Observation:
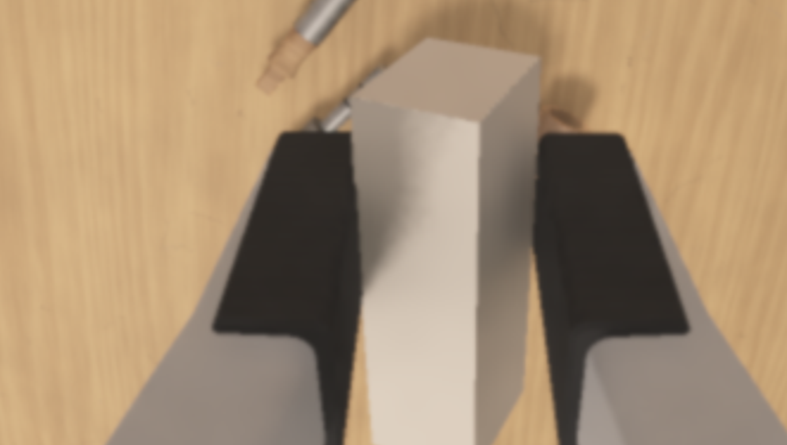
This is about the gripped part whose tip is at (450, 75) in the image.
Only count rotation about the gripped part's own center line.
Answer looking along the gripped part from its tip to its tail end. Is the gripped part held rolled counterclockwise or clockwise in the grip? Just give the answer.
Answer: clockwise
